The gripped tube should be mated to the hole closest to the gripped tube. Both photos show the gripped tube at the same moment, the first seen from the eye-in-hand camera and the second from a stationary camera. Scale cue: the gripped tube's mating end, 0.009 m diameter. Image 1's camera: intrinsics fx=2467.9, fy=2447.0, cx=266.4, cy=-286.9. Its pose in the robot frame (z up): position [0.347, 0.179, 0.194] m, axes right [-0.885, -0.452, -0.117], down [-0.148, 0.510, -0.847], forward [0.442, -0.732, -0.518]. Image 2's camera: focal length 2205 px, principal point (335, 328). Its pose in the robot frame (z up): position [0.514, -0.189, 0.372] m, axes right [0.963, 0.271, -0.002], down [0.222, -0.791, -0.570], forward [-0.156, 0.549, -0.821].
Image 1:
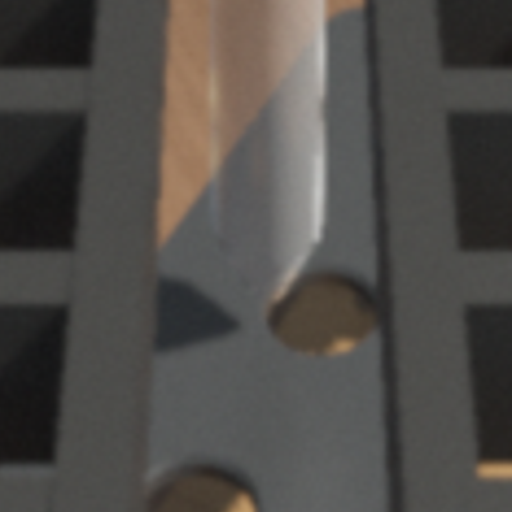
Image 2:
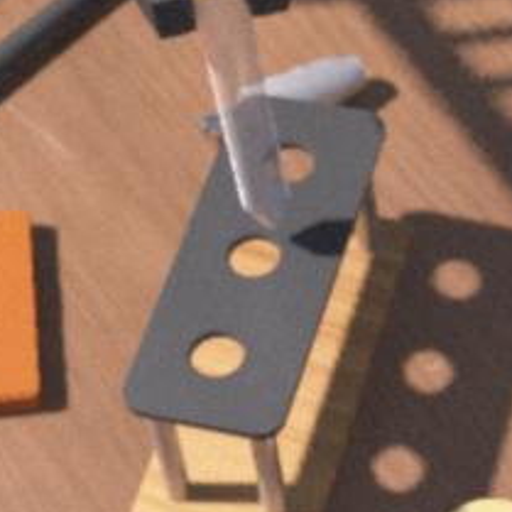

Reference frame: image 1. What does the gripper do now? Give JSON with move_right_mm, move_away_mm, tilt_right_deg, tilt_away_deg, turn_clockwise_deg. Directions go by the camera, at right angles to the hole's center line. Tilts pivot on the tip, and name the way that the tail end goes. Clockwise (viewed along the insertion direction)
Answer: {"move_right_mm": 4.5, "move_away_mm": 2.3, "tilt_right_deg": -3, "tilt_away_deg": 0, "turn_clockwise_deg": 0}
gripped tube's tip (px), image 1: (266, 293)
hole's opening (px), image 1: (320, 308)
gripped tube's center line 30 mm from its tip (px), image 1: (267, 27)
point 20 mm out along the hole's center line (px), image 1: (311, 140)
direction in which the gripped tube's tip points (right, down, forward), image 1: [0.00, 0.83, 0.55]
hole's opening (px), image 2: (254, 253)
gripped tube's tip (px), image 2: (272, 223)
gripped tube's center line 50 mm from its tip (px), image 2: (229, 42)
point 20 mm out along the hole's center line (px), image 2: (242, 186)
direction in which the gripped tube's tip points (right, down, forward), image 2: [0.12, 0.58, 0.81]
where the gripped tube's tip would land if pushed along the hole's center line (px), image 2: (274, 239)
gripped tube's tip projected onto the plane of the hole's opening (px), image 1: (269, 331)

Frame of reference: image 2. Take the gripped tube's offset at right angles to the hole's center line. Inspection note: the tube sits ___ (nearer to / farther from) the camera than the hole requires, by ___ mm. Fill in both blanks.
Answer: Farther from, 3 mm

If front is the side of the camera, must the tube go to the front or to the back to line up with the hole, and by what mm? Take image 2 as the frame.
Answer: To the front, 3 mm.
